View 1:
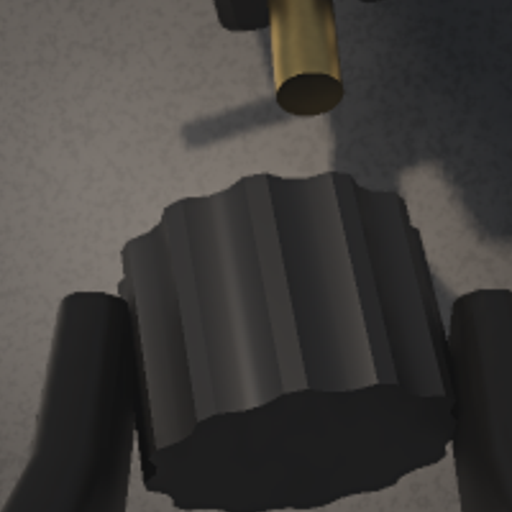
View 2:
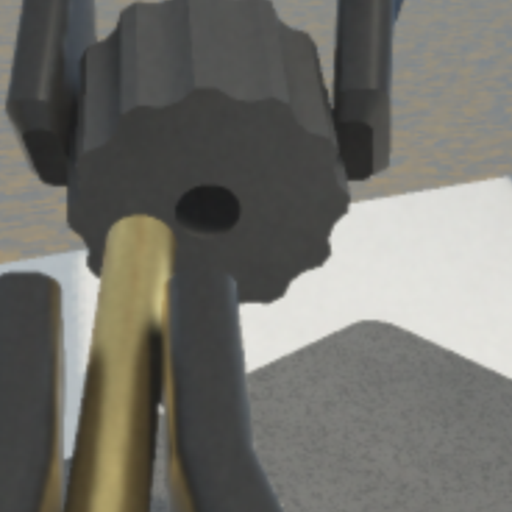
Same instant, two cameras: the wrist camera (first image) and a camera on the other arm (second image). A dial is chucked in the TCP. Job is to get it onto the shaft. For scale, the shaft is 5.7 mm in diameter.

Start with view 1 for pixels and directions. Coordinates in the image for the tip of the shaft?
[309, 95]

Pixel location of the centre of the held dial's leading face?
[269, 261]

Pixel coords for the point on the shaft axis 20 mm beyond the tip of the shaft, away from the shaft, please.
[331, 305]

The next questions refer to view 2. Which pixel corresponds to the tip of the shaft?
[141, 243]

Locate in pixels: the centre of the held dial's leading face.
[207, 211]

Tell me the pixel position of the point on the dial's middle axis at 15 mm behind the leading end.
[200, 120]

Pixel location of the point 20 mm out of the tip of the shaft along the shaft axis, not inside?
[158, 107]

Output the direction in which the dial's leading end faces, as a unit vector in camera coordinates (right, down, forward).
[0.00, 0.72, -0.70]

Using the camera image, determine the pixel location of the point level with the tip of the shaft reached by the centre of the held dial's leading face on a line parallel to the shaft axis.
[201, 299]

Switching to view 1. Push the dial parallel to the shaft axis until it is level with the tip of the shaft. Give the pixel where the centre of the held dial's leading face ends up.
[260, 143]

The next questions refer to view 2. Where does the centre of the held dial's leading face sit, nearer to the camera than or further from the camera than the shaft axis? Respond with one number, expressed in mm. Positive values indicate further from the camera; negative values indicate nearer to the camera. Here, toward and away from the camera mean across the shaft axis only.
5.4

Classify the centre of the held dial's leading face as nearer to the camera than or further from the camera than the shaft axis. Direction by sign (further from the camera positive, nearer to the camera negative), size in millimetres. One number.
5.4

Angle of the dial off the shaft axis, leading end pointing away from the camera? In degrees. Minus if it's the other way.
-1
